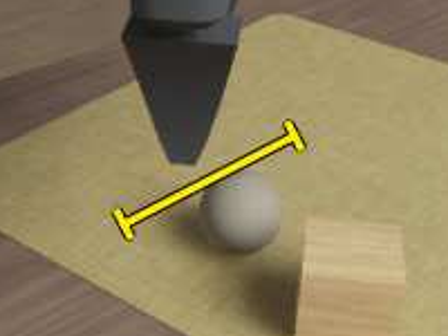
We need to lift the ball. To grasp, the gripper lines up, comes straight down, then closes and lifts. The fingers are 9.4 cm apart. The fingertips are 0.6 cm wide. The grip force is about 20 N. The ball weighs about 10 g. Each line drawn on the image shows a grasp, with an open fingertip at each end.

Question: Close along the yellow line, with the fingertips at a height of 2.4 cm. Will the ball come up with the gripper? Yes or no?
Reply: No
